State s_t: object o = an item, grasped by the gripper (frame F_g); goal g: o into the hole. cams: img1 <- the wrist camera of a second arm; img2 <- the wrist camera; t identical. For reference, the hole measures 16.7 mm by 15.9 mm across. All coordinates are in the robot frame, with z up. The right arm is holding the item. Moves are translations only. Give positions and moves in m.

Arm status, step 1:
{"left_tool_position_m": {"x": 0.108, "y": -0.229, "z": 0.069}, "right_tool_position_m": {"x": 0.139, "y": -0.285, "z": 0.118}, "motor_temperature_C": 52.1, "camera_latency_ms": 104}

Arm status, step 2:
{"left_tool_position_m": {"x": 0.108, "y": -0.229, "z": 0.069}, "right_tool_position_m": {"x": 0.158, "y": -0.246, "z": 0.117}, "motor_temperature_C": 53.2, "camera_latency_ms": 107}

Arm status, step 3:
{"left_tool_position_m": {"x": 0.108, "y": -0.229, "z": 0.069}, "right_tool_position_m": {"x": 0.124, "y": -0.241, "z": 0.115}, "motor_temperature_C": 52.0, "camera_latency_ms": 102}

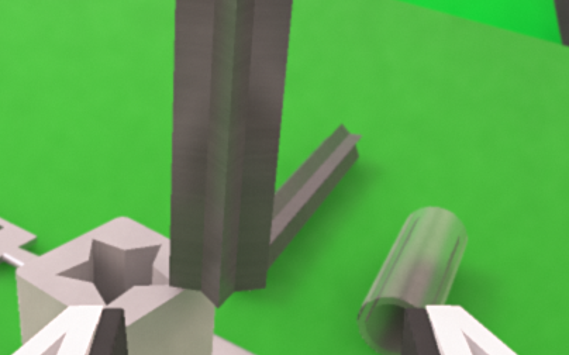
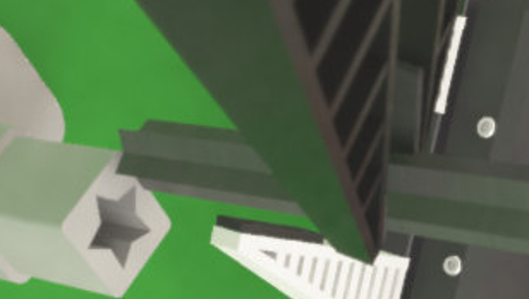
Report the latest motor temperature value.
52.0 C
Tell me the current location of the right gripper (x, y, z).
{"x": 0.124, "y": -0.241, "z": 0.115}
